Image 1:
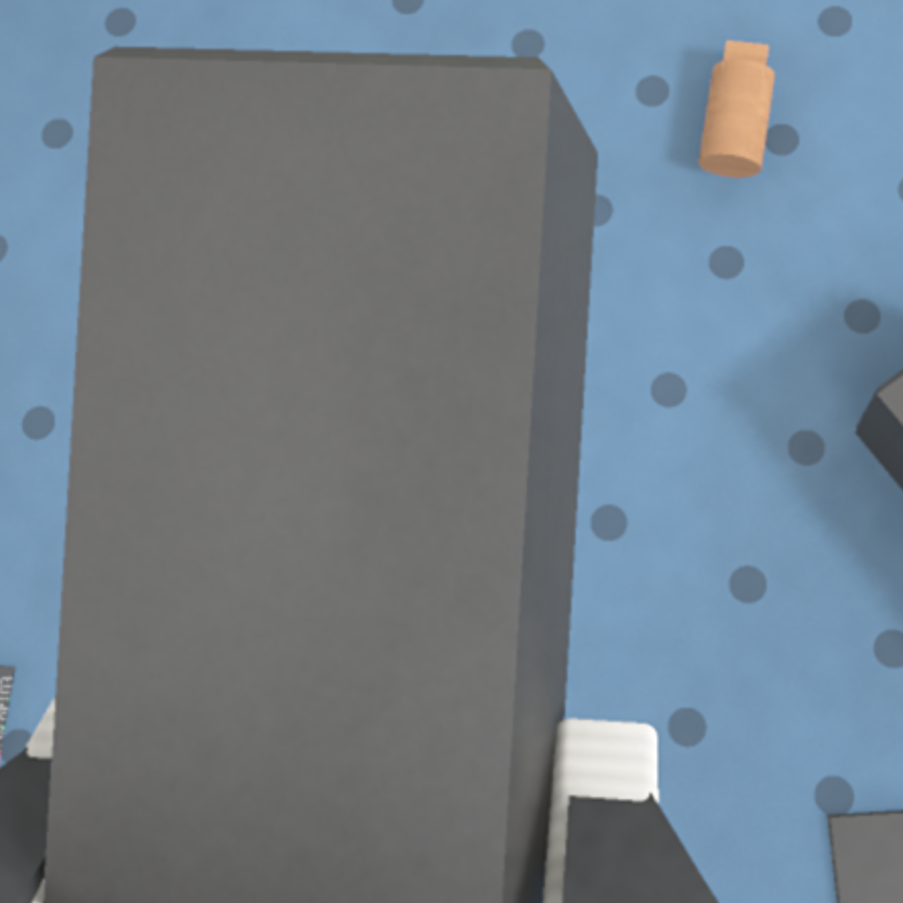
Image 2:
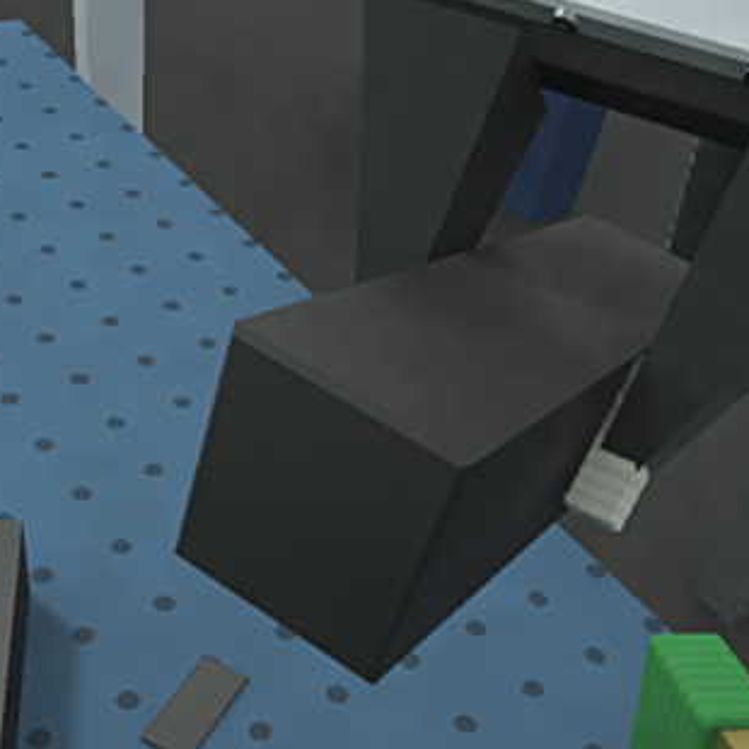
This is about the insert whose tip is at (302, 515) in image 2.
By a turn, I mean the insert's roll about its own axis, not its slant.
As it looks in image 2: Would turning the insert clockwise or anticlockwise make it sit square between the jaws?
anticlockwise
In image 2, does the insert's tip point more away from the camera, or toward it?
toward
